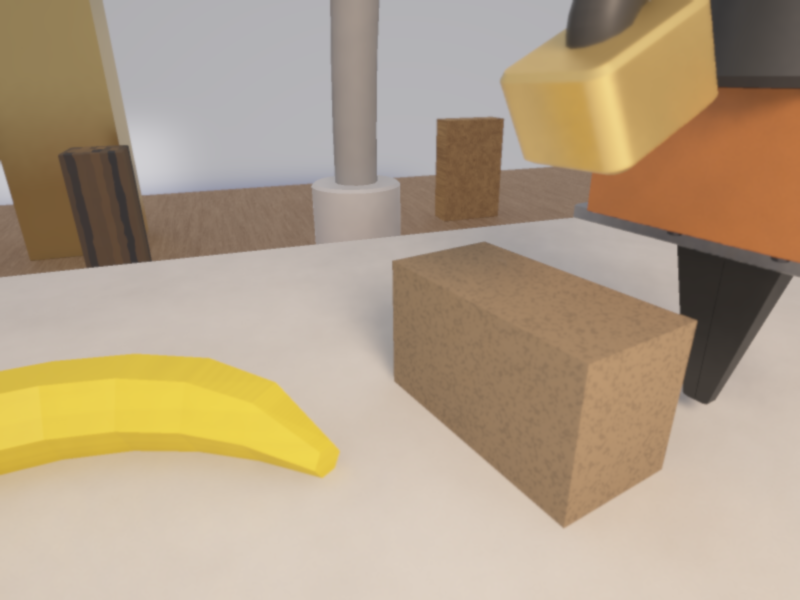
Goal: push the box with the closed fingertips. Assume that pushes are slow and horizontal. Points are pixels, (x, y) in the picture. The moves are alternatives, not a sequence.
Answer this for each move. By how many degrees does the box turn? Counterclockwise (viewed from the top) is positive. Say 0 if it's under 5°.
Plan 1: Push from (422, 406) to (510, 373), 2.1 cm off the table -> 0
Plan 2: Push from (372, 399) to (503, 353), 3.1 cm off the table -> 0
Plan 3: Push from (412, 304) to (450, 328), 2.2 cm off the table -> 0
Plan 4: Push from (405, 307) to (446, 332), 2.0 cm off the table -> 0
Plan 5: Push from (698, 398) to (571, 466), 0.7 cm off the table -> -32
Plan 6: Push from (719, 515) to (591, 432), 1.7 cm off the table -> 0
